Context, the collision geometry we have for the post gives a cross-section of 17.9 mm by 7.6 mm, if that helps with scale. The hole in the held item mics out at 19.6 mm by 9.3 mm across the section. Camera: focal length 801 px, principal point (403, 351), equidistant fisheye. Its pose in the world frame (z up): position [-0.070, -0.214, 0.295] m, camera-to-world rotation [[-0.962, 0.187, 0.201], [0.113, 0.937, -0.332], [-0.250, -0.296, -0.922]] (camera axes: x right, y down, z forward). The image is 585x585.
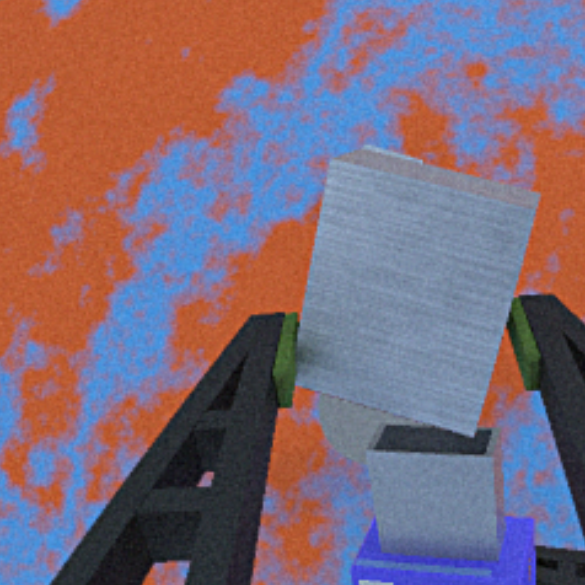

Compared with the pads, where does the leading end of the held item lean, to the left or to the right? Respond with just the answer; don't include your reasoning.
left

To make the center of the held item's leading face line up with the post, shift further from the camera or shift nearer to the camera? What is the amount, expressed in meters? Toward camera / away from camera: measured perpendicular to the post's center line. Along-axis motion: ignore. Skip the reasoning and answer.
0.0033 m further

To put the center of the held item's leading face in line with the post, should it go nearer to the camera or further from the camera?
further

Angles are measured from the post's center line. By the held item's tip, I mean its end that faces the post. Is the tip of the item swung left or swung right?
It's swung left.

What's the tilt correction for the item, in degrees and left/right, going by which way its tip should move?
18° right

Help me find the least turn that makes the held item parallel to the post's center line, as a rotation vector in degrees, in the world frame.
[-6, 13, 12]

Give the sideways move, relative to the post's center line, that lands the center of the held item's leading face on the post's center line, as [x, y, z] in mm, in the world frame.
[-4.3, -2.3, -3.3]

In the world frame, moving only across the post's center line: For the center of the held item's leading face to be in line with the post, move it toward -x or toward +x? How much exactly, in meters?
0.0043 m -x

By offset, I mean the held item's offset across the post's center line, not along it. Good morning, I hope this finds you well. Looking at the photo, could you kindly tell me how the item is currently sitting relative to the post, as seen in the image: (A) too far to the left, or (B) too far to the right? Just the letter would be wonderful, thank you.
A

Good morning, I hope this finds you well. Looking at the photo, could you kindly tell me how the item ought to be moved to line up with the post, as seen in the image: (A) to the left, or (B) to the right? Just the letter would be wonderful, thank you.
B

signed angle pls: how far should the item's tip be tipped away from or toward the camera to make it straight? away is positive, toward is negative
+3°

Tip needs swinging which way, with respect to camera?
Away from the camera.

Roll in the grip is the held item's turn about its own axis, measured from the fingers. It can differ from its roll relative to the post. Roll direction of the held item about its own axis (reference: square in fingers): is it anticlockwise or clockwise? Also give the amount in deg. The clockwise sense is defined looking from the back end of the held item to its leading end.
14° clockwise

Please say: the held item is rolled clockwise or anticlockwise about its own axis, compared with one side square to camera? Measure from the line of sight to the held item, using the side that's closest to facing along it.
clockwise
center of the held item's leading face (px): (391, 391)
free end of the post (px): (433, 439)
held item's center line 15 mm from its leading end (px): (416, 283)
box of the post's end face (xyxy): [365, 422, 500, 457]
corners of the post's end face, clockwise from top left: (380, 422), (500, 427), (492, 457), (365, 451)
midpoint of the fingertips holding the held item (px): (403, 319)
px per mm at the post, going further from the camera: 3.8
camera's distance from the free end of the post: 11.3 cm

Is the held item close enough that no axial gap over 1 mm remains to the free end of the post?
no
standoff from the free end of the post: 0.0102 m
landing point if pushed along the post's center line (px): (400, 456)
